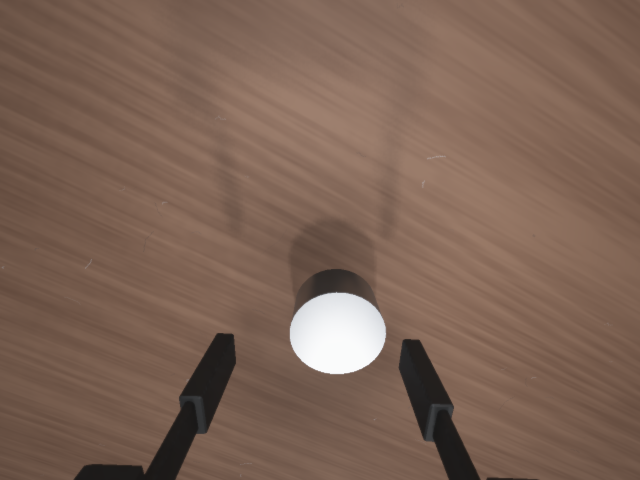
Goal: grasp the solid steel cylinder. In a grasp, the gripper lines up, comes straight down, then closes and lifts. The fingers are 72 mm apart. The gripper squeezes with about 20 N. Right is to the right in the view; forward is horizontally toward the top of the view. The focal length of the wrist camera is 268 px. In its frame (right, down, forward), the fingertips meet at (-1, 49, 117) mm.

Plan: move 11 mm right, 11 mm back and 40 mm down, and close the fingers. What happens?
It's held firmly, and lifts cleanly.

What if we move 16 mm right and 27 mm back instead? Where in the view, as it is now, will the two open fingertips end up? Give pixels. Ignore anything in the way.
(274, 396) and (429, 401)

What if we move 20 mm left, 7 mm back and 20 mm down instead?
(210, 332) and (349, 337)

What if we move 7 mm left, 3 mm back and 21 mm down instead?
(235, 325) and (374, 329)

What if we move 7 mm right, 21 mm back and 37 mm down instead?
(269, 334) and (391, 338)

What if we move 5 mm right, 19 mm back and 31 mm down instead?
(263, 337) and (390, 341)

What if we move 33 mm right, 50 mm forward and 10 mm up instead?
(307, 247) and (517, 254)
